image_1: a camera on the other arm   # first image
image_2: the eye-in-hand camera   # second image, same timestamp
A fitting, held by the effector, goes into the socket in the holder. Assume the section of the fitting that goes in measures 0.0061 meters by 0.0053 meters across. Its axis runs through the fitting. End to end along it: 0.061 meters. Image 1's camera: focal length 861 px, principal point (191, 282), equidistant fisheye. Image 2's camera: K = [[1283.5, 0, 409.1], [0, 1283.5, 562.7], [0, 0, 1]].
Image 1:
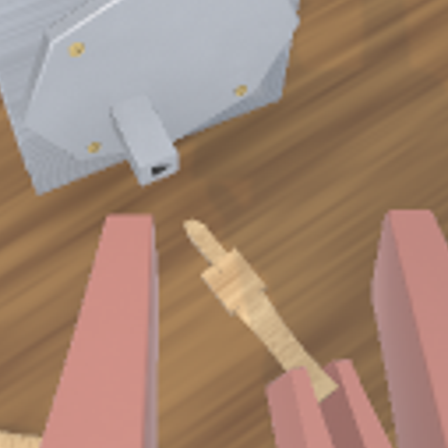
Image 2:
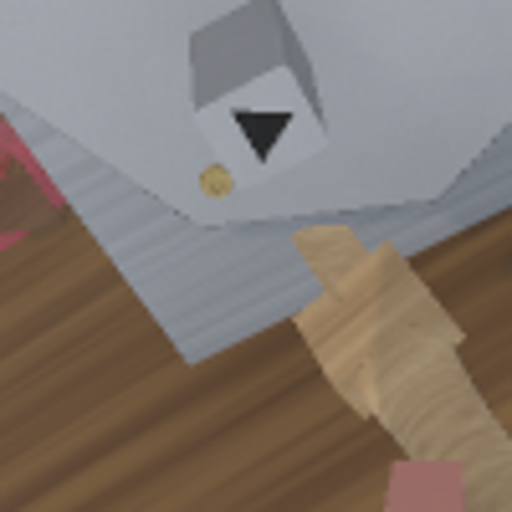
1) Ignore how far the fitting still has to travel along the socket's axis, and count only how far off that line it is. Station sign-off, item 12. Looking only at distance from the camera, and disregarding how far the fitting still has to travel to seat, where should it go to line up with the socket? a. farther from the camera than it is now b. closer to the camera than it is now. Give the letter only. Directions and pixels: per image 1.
b
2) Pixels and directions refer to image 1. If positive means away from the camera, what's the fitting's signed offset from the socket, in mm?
+6.0 mm
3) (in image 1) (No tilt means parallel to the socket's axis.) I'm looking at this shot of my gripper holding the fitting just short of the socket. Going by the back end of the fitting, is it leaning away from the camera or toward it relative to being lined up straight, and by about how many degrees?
Away from the camera, 3°
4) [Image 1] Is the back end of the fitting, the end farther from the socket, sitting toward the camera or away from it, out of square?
Away from it
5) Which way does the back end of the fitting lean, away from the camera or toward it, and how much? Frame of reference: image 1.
Away from the camera, 3 degrees.
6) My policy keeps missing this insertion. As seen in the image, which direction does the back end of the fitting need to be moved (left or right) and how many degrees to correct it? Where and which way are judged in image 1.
Left, 11 degrees
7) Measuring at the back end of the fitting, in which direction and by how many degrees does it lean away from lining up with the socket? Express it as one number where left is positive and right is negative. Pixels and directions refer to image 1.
-11°
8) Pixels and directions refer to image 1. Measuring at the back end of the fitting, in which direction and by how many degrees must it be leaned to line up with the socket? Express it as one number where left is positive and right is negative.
+11°
